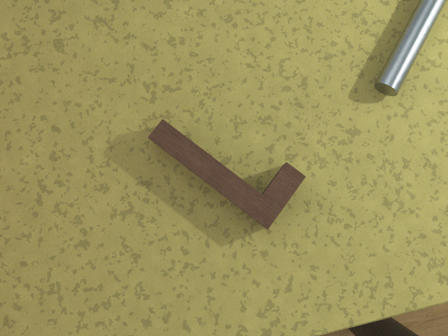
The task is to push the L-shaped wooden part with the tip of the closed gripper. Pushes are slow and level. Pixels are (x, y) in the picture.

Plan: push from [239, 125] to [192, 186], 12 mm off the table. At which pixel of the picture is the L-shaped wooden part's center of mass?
[228, 176]

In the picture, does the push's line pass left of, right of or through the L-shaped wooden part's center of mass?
Left of it

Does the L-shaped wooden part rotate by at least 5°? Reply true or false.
true
